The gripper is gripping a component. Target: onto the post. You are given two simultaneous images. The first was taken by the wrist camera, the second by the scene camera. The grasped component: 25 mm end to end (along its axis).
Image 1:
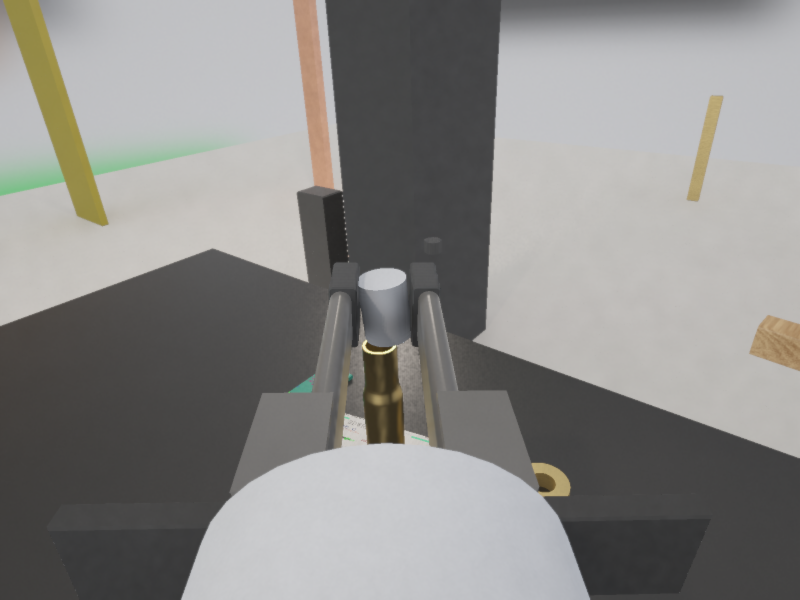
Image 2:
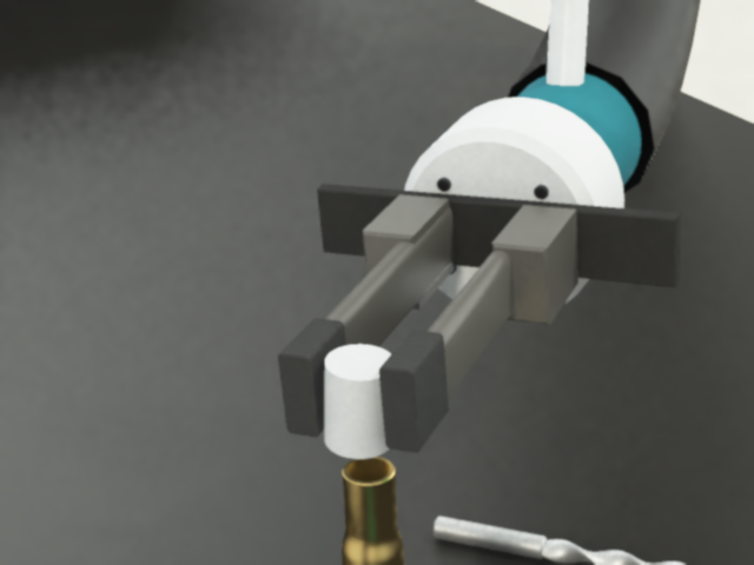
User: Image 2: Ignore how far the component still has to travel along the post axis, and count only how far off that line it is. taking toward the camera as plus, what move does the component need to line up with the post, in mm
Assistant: +5 mm
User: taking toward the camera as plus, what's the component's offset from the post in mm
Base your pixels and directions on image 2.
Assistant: -5 mm
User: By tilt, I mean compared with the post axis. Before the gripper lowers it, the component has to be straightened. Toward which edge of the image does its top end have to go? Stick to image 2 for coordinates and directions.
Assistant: Left
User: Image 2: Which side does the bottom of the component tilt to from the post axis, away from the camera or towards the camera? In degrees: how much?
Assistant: Away, 2 degrees
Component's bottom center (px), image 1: (388, 334)
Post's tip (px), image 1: (379, 344)
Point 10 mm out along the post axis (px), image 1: (378, 324)
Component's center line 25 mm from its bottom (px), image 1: (381, 279)
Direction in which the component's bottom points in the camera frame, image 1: [0.10, 0.88, 0.47]
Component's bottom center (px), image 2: (358, 440)
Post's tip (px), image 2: (368, 469)
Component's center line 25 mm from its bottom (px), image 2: (360, 362)
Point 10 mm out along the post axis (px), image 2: (367, 439)
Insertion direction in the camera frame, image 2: [0.04, 0.90, 0.44]
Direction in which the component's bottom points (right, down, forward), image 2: [-0.02, 0.89, 0.46]
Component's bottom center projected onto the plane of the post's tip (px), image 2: (359, 460)
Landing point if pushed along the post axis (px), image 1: (389, 348)
